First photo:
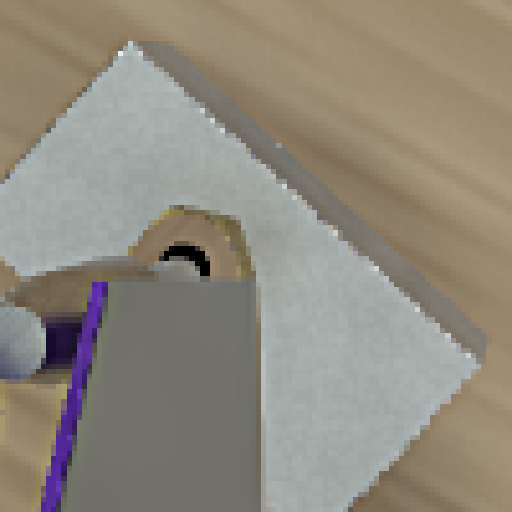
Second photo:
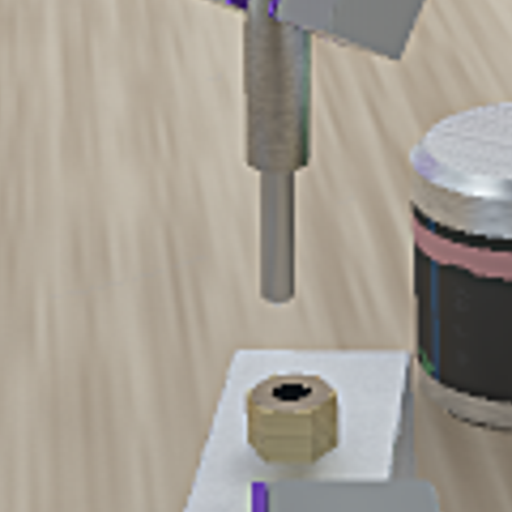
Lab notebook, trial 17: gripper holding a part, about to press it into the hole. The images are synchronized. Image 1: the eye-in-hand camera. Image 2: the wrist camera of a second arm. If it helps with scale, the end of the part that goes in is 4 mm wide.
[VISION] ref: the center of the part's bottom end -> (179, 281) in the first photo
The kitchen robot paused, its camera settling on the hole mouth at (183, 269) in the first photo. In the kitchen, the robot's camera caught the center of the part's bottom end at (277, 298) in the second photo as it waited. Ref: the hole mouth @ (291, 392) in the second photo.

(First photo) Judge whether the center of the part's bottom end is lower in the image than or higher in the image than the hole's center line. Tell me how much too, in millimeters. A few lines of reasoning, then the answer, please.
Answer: Leading end at (179, 281), hole at (183, 269)
Gap along the axis ≈ 11.6 mm
Pushed straight in, it lands at (203, 269)
Its miss has a component of 0.0 px down in the image
Scale that way ≈ 11.41 px/mm
Offset = 0.0 / 11.41 = 0.0 mm
=> 0.0 mm

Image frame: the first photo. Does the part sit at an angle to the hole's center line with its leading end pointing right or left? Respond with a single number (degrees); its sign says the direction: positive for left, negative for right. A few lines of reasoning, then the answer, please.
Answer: Leading end at (179, 281)
30 mm back along its center line: (65, 323)
If it were straight, that would be at (102, 322)
The difference has a component of 36.6 px left
At about 14.38 px/mm, that's 36.6 / 14.38 = 2.5 mm
Its back end leans asin(2.5 / 30) = 5° that way, so its leading end points right
=> -5

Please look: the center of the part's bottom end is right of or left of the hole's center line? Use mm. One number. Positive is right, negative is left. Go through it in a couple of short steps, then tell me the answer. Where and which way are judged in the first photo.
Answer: Leading end at (179, 281), hole at (183, 269)
Gap along the axis ≈ 11.6 mm
Pushed straight in, it lands at (203, 269)
Its miss has a component of 19.6 px right
Scale that way ≈ 11.29 px/mm
Offset = 19.6 / 11.29 = 1.7 mm
=> 1.7
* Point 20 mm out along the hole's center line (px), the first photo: (138, 291)
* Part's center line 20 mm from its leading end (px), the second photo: (277, 142)
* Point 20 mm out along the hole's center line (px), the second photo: (282, 236)
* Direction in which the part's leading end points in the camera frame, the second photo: [-0.01, 0.90, 0.43]
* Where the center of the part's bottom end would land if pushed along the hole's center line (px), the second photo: (282, 387)
